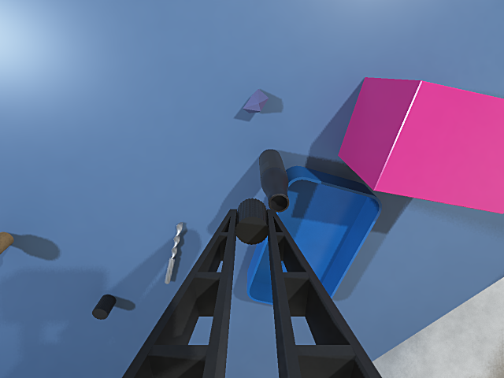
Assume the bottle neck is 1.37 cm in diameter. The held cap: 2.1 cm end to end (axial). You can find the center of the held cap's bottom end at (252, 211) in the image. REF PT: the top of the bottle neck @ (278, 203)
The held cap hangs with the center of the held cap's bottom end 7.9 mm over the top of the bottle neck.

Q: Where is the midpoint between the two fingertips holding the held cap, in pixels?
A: (252, 216)
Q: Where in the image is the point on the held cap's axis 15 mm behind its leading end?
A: (252, 224)
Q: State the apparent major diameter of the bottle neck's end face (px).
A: 21
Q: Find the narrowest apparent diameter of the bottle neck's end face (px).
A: 19
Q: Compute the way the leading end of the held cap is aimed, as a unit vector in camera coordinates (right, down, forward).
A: [0.00, -0.42, 0.91]
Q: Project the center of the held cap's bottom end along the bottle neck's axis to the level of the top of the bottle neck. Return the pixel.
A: (252, 205)
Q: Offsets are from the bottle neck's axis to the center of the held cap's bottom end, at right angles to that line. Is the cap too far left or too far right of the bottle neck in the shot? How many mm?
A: Left, 17.4 mm
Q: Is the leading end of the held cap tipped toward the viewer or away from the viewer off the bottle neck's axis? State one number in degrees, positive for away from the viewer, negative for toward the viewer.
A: 0
